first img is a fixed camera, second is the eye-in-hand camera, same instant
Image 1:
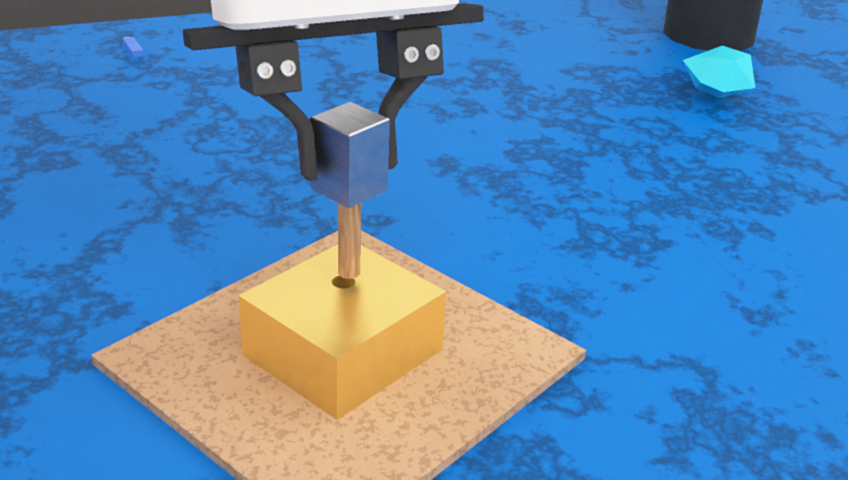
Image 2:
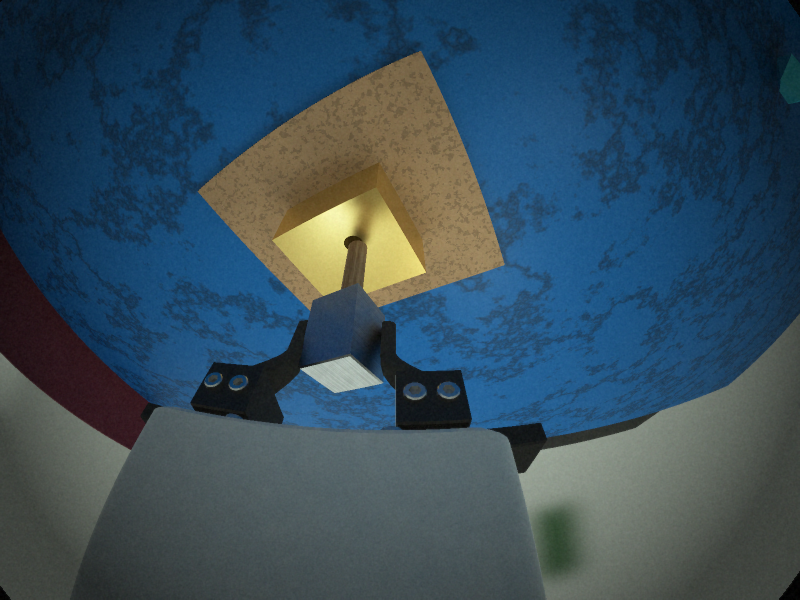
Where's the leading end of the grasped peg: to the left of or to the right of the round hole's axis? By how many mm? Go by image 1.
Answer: 2.3 mm right
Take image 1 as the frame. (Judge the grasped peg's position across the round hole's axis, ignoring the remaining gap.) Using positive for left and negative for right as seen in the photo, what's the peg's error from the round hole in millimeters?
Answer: -2.3 mm
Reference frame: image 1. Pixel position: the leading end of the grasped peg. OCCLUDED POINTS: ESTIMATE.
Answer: (349, 274)
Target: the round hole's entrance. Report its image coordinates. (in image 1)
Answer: (343, 281)
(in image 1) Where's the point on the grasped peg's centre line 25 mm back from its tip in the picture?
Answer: (349, 220)
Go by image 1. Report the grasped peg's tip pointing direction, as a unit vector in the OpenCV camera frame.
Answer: [-0.04, 0.85, 0.53]
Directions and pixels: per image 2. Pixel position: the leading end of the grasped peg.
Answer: (358, 246)
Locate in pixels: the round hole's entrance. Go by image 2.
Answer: (353, 243)
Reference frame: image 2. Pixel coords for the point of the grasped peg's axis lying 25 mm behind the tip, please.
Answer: (352, 283)
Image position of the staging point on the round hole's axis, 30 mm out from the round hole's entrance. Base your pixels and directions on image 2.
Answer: (346, 287)
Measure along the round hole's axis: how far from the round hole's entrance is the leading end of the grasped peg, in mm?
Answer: 2.9 mm
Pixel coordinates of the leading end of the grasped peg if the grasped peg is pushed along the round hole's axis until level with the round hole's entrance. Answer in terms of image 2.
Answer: (358, 243)
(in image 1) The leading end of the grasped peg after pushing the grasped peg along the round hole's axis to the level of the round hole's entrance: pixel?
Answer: (349, 280)
